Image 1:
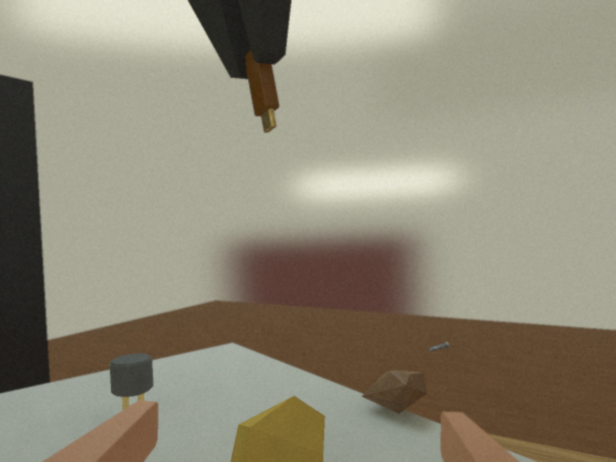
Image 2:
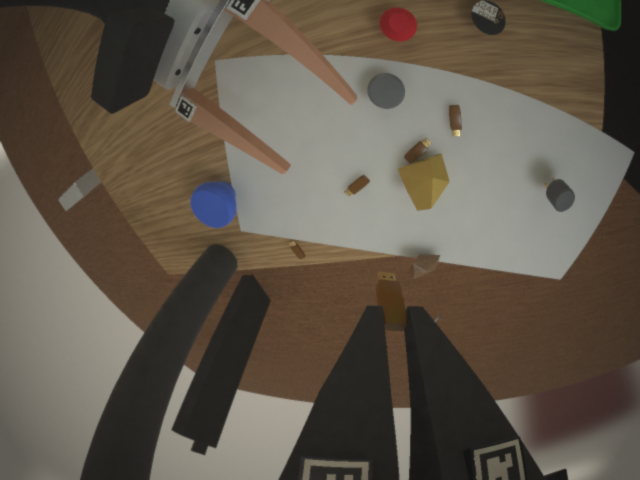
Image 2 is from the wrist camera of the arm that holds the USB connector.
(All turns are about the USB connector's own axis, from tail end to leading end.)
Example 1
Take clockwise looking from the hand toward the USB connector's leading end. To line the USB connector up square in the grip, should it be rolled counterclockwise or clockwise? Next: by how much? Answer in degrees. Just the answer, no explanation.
7° counterclockwise
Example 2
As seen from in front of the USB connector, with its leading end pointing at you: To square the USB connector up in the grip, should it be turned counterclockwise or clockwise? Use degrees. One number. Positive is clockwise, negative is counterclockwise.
7
